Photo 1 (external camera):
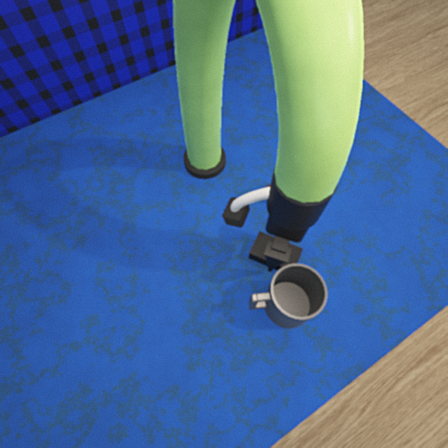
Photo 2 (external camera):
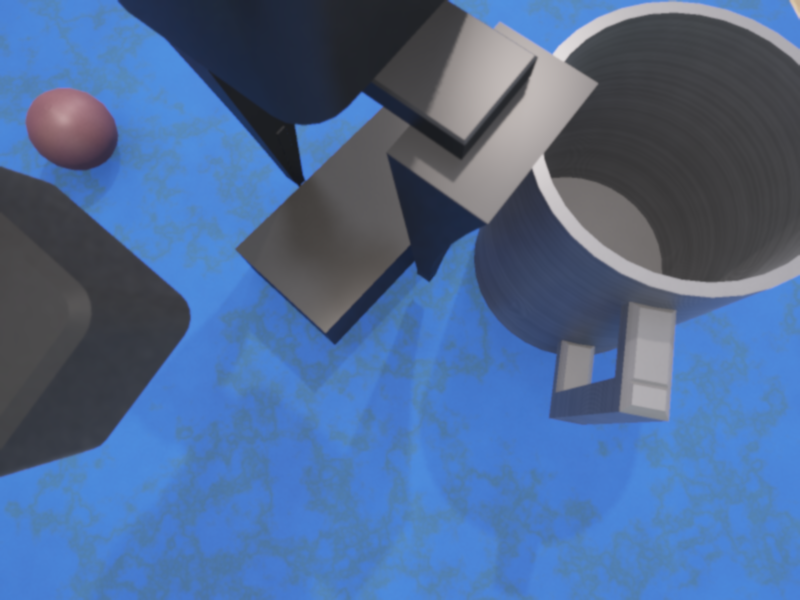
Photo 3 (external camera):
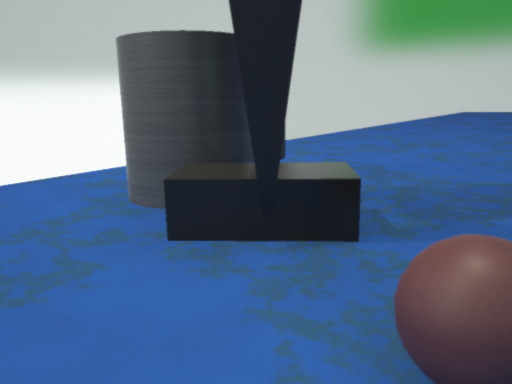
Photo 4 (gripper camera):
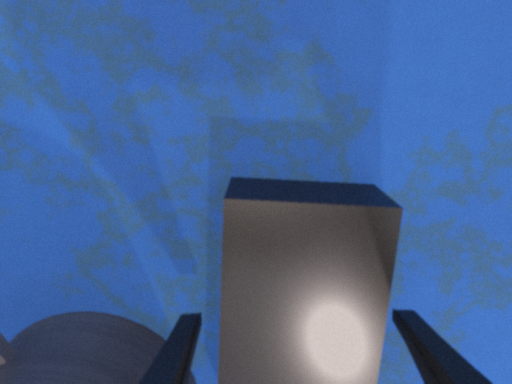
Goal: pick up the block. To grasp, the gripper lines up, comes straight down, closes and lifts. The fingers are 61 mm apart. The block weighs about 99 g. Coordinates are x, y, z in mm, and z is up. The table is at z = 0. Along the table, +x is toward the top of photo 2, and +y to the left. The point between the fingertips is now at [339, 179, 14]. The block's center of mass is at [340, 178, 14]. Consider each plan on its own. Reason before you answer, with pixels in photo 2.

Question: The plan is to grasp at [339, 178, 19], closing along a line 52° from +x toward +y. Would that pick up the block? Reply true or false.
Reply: Open fingertips: [302, 179] and [422, 268]
Their height above the table: 19 mm
Way in: clear.
The fingers overlap it by 8 mm from their tips.
Width at the pads: 47 mm
Once gripped, the pads press on it head-on.
Weight: about 99 g
Center of mass: [360, 225], 1 mm horizontally from the middle of where it's gripped
The pads can hold that.
Answer: true

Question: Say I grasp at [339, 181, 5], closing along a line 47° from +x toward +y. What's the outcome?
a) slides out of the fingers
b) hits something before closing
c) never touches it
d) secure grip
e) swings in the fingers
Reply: Open fingertips: [306, 190] and [410, 283]
Their height above the table: 5 mm
Way in: clear.
The fingers overlap it by 23 mm from their tips.
Width at the pads: 46 mm
Once gripped, the pads press on it head-on.
Weight: about 99 g
Center of mass: [360, 225], 2 mm horizontally from the middle of where it's gripped
The pads can hold that.
Answer: d

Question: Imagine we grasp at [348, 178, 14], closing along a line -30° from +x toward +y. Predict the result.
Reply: Open fingertips: [323, 268] and [398, 148]
Their height above the table: 14 mm
Way in: a finger hits the block at [321, 260].
Answer: A finger hits the block on the way in.
